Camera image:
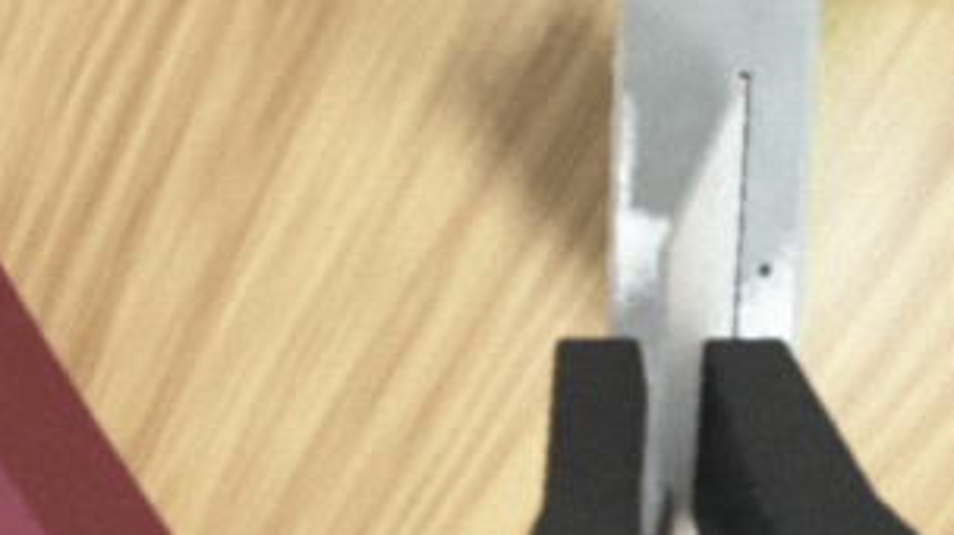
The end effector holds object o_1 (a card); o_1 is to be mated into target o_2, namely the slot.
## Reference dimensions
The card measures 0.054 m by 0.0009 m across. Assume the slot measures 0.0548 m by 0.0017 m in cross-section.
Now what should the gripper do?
It's lined up and straight, so push it straight in.
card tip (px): (732, 273)
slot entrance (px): (734, 268)
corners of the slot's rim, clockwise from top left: (737, 78), (750, 78), (727, 443), (716, 442)
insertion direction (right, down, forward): [0.22, -0.12, 0.97]
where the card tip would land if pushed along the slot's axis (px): (733, 268)
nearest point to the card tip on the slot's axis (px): (732, 273)
